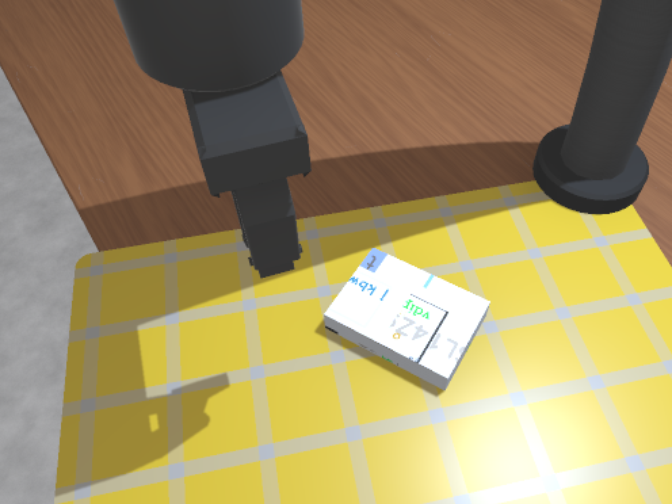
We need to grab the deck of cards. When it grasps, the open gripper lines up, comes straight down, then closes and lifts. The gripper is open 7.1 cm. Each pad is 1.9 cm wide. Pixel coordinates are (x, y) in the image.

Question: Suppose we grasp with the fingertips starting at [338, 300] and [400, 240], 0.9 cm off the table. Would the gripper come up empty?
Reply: Yes
